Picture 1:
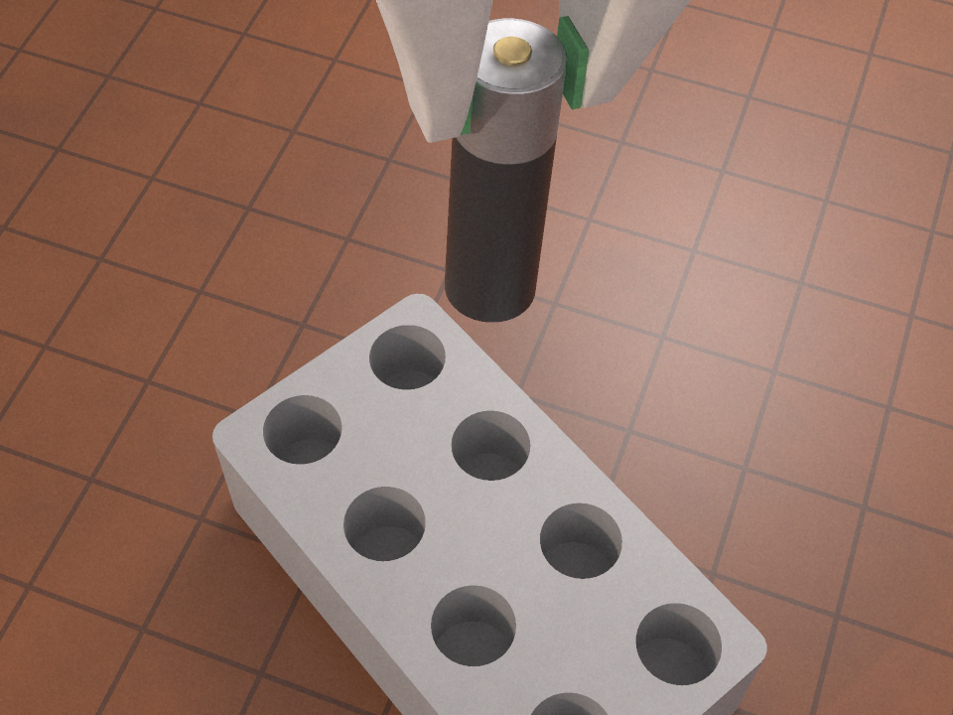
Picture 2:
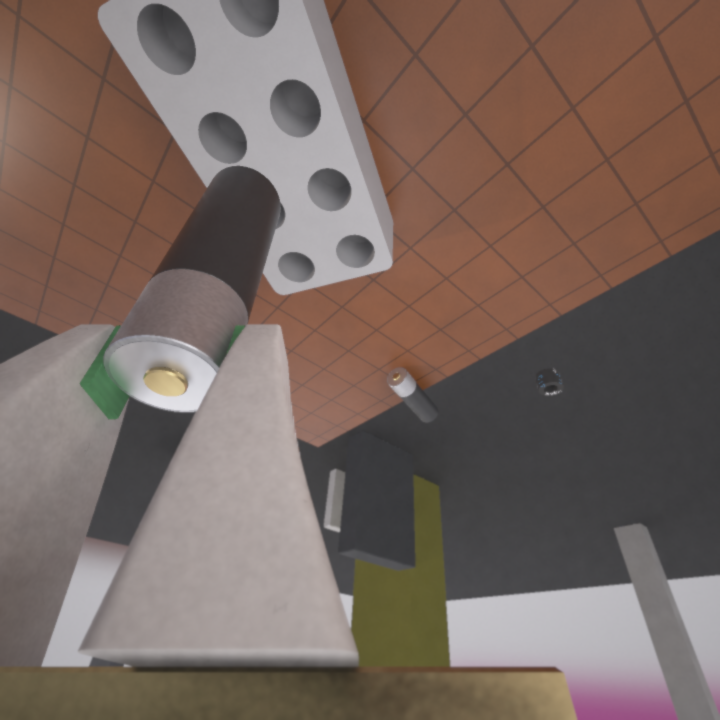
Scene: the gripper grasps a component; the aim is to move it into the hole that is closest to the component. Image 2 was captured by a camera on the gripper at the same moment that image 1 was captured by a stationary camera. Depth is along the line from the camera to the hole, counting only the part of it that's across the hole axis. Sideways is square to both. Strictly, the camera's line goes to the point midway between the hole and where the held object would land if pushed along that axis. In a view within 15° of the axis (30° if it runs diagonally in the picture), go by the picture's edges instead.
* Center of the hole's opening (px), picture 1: (490, 445)
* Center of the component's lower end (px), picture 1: (490, 287)
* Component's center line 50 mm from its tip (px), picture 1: (504, 130)
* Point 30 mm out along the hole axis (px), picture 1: (492, 390)
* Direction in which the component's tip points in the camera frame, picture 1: [-0.05, 0.59, 0.81]
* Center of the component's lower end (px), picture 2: (245, 201)
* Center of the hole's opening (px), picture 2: (295, 109)
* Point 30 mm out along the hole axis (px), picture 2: (281, 138)
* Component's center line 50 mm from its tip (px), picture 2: (199, 307)
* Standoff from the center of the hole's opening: 77.6 mm
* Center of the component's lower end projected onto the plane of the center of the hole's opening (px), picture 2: (291, 109)
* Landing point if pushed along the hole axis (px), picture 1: (485, 447)
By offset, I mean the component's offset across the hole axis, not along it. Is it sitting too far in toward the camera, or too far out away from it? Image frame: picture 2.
Too far out away from it
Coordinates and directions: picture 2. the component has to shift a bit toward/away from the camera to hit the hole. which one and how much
toward, 1.0 mm
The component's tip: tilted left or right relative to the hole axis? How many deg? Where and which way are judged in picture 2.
Left, 1°
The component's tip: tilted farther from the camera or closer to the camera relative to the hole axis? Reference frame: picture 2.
Farther
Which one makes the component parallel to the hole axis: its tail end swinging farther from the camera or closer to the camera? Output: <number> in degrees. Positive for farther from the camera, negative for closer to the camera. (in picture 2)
5
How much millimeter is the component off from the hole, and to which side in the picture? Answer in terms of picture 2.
1.3 mm to the left
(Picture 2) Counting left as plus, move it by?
-1.3 mm
